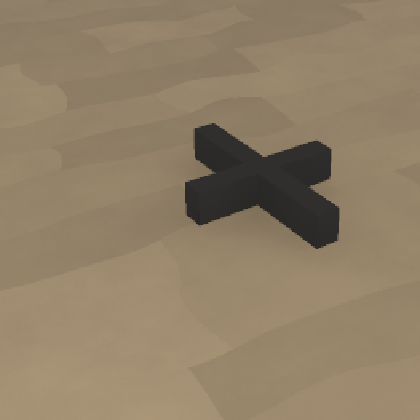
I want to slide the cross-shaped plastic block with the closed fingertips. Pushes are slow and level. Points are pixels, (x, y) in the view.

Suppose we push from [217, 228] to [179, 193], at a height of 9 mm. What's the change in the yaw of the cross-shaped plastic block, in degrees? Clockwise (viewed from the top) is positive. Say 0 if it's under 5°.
29
